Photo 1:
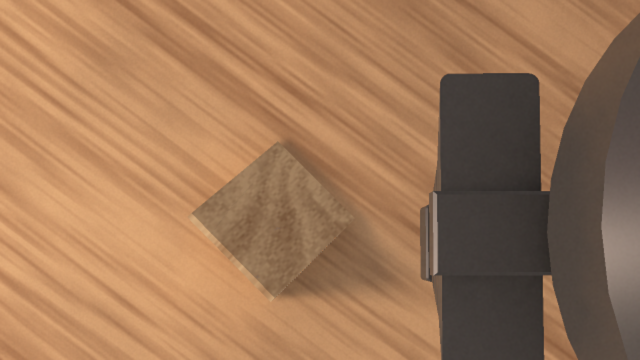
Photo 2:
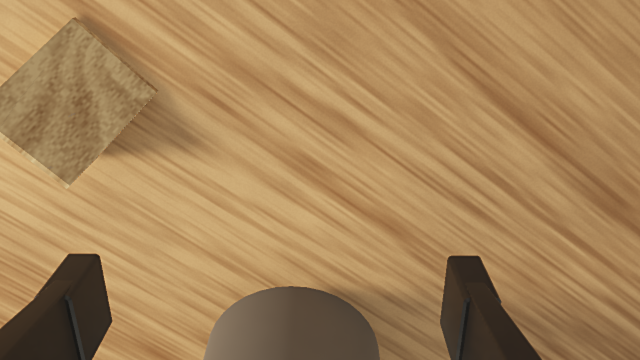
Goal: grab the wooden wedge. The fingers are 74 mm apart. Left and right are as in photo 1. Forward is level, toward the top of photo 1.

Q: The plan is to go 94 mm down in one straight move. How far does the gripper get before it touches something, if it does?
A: All the way
